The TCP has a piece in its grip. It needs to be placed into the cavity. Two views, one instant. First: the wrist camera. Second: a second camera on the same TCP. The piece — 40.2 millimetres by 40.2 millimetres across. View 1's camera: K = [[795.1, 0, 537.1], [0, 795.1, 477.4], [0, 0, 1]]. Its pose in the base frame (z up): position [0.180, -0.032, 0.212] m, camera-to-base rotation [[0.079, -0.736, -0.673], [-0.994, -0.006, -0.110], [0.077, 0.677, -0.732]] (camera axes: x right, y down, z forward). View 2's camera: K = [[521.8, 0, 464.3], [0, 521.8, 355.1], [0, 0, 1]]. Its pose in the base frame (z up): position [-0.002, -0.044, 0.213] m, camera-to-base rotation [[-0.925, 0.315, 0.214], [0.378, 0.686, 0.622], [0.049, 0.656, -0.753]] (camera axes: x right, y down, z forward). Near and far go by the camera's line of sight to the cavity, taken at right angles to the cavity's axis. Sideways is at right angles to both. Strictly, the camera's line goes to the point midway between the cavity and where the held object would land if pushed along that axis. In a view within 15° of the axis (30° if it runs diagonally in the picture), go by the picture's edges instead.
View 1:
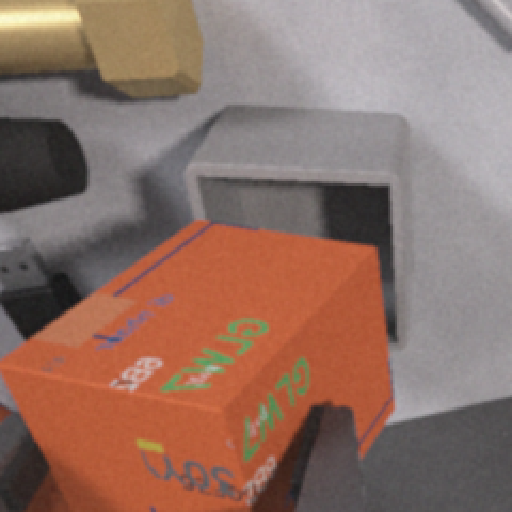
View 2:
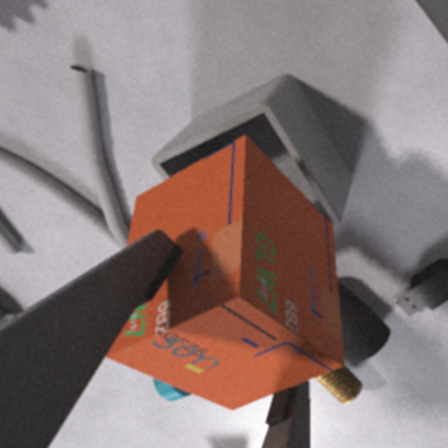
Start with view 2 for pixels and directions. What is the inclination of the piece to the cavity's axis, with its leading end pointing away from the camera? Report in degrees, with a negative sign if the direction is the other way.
-9

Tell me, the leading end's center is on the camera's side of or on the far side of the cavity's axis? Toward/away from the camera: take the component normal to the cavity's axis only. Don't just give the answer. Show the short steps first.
View 2: leading end at (241,210), cavity at (250,194)
View 1: leading end at (302,318), cavity at (305,266)
Let g be the gap along the axis, d the offset away from view 2's camera, and s the offset to the right in view 2
s ≈ 0.2 mm
In view 2 it looks 5.8 mm out along the axis: 0.5 g + 0.87 d = 5.8
In view 1 it looks 10.9 mm out along the axis: 0.5 g - 0.59 d + 0.64 s = 10.9
Solving: g = 17.5 mm, d = -3.4 mm
Final answer: camera's side

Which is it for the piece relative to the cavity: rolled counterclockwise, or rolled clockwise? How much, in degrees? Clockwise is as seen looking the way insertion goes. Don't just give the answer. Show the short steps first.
Across its leading end, its midline runs from (192,236) to (293,183)
Matched to the cavity, that would run from (189,234) to (296,186)
So it's rolled about 3° counterclockwise
Final answer: counterclockwise, 3°

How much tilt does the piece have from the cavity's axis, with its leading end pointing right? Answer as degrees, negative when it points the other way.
-18

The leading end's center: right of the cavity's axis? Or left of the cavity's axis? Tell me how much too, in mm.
right, 0.2 mm
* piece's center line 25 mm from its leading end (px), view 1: (242,381)
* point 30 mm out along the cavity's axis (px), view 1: (285,337)
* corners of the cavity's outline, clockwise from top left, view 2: (158,163), (263,112), (333,223), (239,263)
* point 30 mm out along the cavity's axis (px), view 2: (224,237)
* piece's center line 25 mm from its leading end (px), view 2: (239,271)
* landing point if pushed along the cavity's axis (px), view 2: (255,187)
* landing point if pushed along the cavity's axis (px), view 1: (313,279)

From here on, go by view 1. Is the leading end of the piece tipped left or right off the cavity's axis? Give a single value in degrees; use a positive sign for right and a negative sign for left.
+18

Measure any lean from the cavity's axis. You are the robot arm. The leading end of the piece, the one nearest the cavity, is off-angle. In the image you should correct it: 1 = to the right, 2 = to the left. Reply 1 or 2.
2
